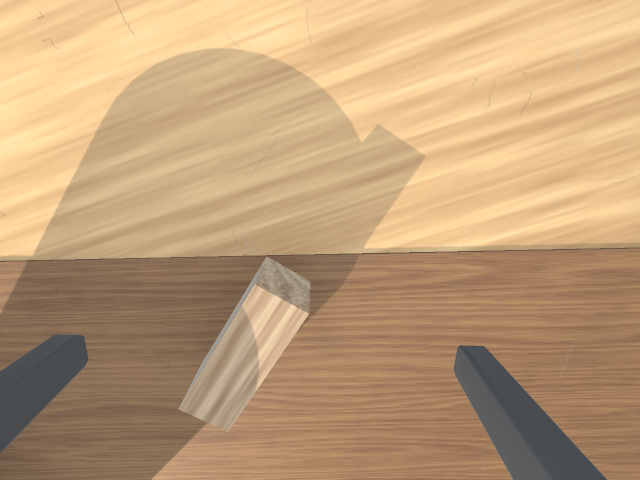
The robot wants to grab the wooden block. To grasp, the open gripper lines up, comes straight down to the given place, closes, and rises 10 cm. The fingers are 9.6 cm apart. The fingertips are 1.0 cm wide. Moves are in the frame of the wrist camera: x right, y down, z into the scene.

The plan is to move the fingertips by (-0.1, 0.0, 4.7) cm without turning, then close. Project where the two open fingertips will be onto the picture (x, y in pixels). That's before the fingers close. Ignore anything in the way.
(165, 310) and (405, 317)

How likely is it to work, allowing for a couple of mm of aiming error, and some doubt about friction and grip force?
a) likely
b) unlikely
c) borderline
a

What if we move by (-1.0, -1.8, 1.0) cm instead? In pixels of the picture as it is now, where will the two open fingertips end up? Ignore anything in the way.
(73, 275) and (406, 285)

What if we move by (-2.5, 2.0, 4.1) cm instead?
(94, 366) and (347, 372)
